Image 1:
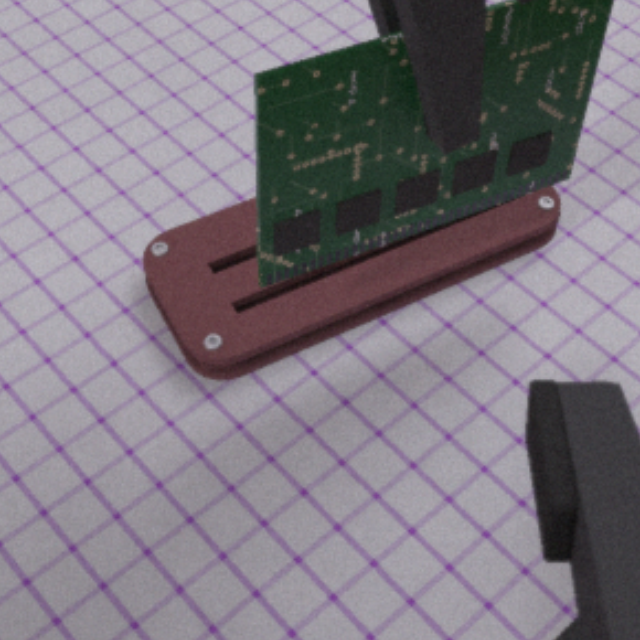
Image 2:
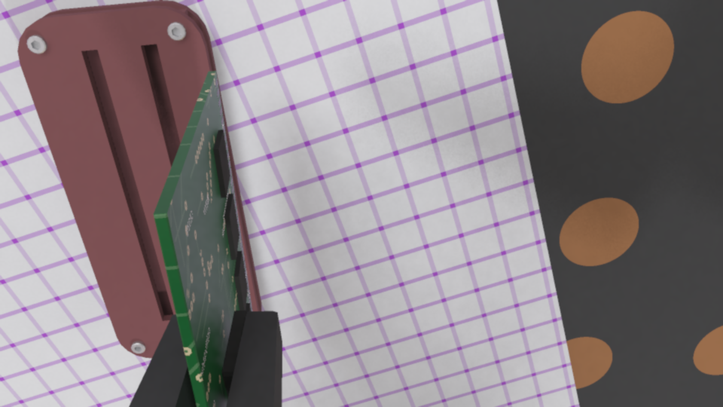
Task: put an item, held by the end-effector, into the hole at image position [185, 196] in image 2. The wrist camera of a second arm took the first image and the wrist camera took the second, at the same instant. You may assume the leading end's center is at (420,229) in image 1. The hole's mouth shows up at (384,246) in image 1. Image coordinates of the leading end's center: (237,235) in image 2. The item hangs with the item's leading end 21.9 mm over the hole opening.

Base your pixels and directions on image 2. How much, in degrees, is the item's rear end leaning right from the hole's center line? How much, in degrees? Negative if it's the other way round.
+1
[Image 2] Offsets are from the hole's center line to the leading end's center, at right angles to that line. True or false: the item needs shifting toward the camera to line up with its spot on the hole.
False
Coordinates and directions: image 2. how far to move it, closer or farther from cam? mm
farther, 5.9 mm
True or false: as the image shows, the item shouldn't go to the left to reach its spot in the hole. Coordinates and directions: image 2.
False
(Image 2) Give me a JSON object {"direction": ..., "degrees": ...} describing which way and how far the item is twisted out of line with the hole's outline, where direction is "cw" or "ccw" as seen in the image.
{"direction": "cw", "degrees": 2}
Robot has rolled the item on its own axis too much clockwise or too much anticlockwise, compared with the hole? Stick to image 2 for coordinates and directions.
clockwise
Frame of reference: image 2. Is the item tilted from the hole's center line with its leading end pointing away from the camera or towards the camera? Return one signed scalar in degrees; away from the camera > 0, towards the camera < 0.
+2
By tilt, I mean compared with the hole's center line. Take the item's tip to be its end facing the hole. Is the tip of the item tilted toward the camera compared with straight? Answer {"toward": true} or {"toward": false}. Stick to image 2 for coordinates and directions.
{"toward": false}
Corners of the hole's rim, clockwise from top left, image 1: (230,302), (517,186), (525,195), (237,313)
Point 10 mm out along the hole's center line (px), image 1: (385,219)
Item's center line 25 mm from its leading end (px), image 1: (430,150)
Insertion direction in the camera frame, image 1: [-0.01, 0.70, 0.72]
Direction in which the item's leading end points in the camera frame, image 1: [-0.04, 0.69, 0.73]
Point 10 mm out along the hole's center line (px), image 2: (179,215)
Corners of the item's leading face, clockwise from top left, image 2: (209,79), (217,78), (259,357), (253,358)
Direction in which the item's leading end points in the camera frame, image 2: [-0.11, -0.47, 0.88]
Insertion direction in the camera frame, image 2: [-0.08, -0.49, 0.87]
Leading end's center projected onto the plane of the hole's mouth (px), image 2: (245,191)
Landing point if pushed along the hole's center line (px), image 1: (416,291)
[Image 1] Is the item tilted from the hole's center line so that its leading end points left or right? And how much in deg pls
Left, 2 deg
